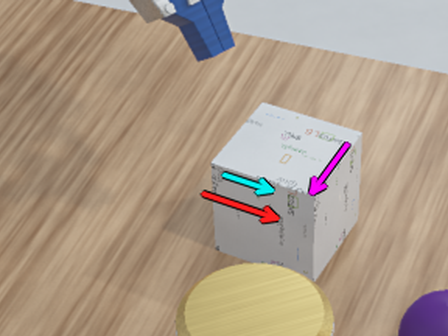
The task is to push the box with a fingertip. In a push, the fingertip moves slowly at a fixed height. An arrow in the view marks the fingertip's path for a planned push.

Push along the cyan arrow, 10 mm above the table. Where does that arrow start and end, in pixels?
From (224, 174) to (271, 190)

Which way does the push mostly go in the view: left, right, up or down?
right

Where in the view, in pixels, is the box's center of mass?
(287, 192)

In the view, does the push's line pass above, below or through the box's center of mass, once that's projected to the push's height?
Above it

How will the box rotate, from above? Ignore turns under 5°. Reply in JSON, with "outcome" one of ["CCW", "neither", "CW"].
{"outcome": "CW"}
